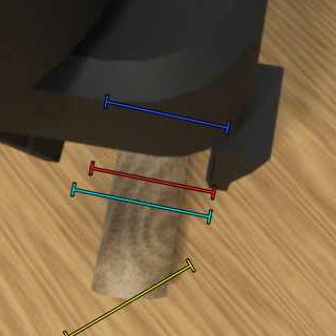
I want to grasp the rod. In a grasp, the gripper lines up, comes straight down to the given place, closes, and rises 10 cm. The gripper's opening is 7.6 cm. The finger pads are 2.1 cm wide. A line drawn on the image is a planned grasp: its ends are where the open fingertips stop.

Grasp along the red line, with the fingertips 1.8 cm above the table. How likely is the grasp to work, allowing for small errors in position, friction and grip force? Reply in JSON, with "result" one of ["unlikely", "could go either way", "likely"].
{"result": "likely"}
